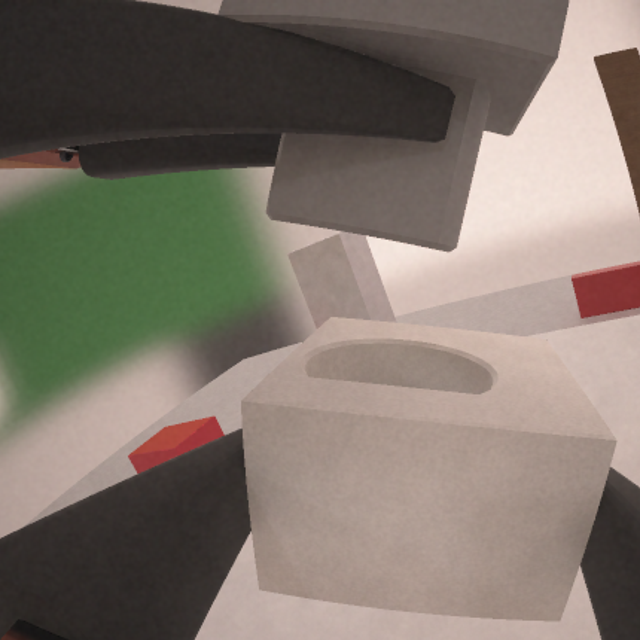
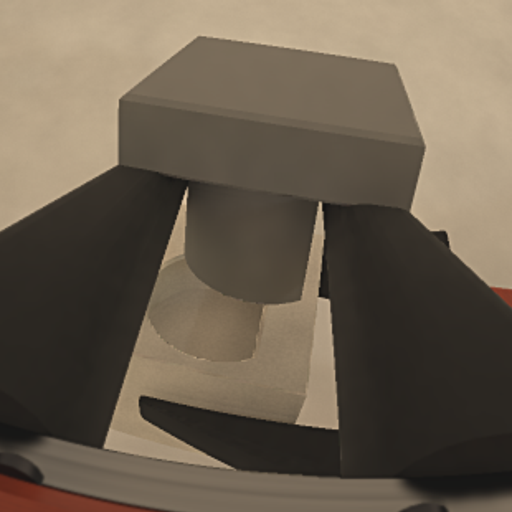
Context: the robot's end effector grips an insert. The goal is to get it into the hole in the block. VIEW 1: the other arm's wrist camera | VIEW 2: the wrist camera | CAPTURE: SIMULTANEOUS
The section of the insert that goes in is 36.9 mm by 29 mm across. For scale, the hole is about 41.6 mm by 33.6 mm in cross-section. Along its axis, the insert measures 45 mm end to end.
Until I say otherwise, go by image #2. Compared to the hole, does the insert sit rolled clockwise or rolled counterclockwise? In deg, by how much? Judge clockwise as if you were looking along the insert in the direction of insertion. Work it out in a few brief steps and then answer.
Across its leading end, its midline runs from x=207, y=248 to x=316, y=266
Matched to the hole, that would run from x=207, y=248 to x=316, y=266
So it's rolled about 0°
Final answer: 0°

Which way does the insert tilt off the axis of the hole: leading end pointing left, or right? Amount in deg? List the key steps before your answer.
Leading end at x=261, y=258
30 mm back along its center line: x=276, y=143
If it were straight, that would be at x=284, y=152
The difference has a component of 8.8 px left
At about 4.72 px/mm, that's 8.8 / 4.72 = 1.9 mm
Its tail end leans asin(1.9 / 30) = 4° that way, so its leading end points right
Final answer: Right, 4°

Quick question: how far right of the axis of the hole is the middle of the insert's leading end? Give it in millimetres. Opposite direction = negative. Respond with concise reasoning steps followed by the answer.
Leading end at x=261, y=258, hole at x=219, y=301
Gap along the axis ≈ 28.1 mm
Pushed straight in, it lands at x=245, y=332
Its miss has a component of 31.4 px right
Scale that way ≈ 3.62 px/mm
Offset = 31.4 / 3.62 = 8.7 mm
Final answer: 8.7

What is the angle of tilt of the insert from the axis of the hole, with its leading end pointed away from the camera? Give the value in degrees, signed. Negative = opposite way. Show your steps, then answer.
If it were straight, the insert would be seen about 48° from end-on
It's seen about 55° from end-on
Its tail end leans 55 - 48 = 7° farther from the camera, so its leading end points closer to the camera
Final answer: -7

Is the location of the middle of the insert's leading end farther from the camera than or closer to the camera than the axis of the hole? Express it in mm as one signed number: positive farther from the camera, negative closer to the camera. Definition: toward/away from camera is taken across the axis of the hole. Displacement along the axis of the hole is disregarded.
-9.5
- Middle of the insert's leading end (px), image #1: x=360, y=234
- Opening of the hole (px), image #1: x=399, y=364
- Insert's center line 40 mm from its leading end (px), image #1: x=405, y=42
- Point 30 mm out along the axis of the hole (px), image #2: x=232, y=221
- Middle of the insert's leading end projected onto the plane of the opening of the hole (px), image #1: x=351, y=373
